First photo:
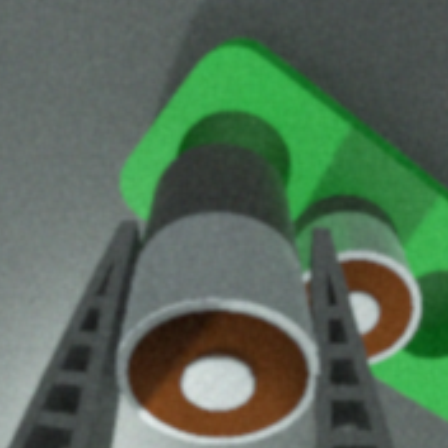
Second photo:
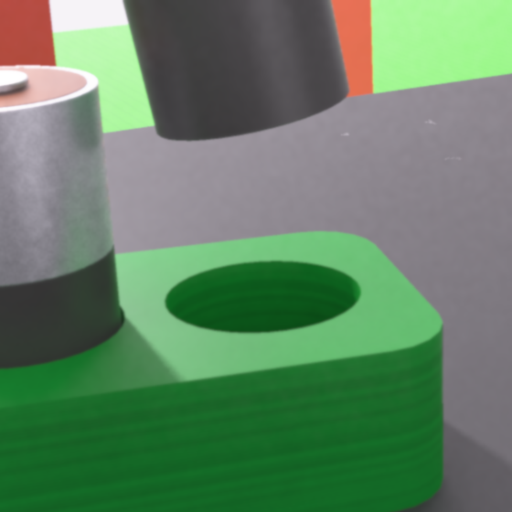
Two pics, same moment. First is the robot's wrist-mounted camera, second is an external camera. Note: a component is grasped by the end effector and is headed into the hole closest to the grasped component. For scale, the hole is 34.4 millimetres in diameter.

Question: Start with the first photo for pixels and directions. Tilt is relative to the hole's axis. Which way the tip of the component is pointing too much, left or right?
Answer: It points too much to the left.

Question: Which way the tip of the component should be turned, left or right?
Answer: It should be turned to the right.

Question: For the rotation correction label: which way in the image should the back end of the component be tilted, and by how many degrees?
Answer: Left, 8°

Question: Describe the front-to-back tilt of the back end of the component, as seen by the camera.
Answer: Leaning away from the camera
